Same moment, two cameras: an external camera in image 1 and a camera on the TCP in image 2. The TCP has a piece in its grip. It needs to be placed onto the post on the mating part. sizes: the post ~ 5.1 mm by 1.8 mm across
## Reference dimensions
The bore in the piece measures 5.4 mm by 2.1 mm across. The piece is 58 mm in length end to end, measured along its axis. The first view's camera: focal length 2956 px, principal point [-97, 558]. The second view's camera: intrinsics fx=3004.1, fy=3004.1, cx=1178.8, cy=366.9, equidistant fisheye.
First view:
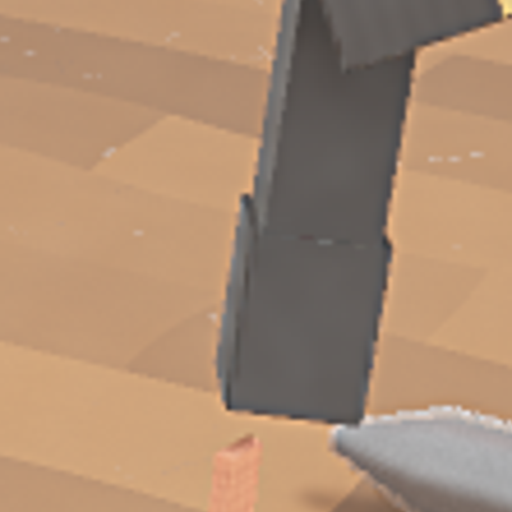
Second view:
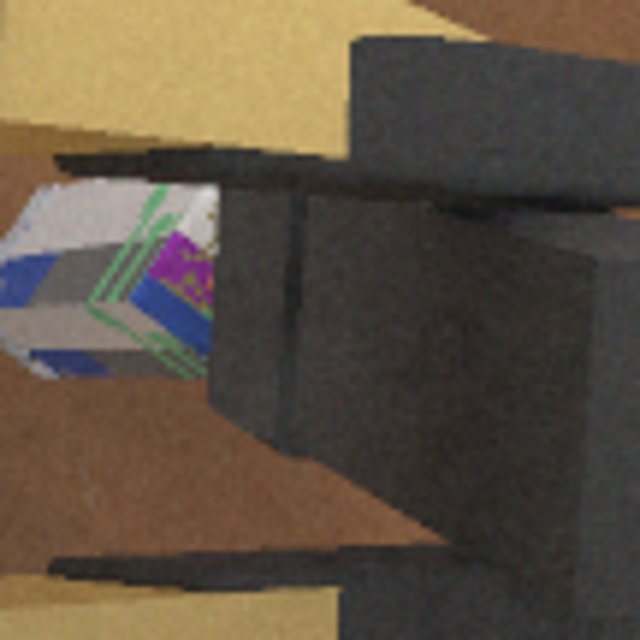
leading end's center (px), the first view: [286, 395]
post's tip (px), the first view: [239, 443]
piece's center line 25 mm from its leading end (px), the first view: [333, 115]
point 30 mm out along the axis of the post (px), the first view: [280, 118]
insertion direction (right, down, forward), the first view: [-0.06, 0.89, 0.45]
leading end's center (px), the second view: [313, 281]
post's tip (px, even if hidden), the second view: [352, 252]
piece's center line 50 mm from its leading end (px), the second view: [632, 412]
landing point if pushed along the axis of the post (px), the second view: [291, 283]
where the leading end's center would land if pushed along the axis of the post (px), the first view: [280, 437]
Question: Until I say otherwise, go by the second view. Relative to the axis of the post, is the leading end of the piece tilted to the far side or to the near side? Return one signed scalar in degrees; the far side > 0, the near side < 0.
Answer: 4
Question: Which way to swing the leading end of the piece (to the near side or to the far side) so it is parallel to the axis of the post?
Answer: near side
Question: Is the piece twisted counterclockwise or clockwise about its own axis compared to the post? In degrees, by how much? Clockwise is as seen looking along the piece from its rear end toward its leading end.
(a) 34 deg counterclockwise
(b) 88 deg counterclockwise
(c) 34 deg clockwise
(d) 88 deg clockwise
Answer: a
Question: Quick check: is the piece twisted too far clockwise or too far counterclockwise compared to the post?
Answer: counterclockwise
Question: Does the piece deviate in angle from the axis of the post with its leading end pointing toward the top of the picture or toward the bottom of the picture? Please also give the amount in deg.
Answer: up, 7 deg
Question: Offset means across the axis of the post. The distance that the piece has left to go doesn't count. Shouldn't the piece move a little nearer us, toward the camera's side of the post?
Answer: No
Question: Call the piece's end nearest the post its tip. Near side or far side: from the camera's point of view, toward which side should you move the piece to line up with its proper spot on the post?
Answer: Far side
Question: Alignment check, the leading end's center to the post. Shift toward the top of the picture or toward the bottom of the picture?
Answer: up
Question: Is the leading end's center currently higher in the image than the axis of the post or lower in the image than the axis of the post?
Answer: lower
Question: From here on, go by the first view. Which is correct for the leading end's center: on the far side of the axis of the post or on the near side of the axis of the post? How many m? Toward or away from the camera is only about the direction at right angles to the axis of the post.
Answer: far side, 0.0023 m
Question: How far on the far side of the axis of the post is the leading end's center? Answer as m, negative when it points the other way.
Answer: 0.0023
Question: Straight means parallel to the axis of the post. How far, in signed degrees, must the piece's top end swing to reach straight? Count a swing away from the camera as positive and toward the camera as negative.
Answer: -8°
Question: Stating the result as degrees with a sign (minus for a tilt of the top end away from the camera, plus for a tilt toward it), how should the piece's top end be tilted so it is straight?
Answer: +8°
